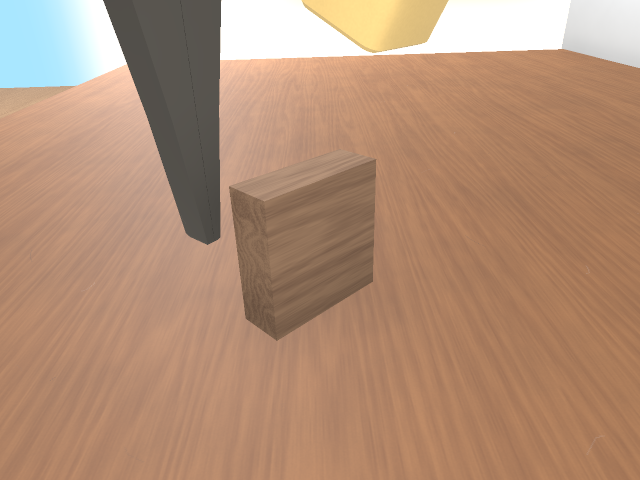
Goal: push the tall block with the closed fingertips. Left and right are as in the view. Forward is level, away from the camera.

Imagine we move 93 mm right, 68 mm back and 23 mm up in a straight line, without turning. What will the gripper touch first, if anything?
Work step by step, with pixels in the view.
Path of the gripper's tip: [203, 238] to [416, 263]
Height above the table: 37 mm to 60 mm
After 19 mm, a finger hits the tall block at [229, 186].
Answer: The tall block
